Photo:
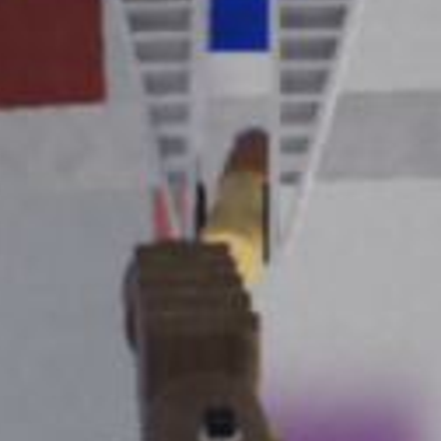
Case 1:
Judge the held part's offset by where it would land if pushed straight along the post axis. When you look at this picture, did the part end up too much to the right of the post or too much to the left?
left
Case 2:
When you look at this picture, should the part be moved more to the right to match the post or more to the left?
right
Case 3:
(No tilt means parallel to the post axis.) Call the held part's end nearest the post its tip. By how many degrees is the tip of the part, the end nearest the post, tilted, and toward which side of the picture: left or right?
12° to the left
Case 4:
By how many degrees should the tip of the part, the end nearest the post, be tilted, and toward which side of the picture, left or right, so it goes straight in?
12° to the right
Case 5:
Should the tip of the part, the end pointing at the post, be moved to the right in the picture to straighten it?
Yes
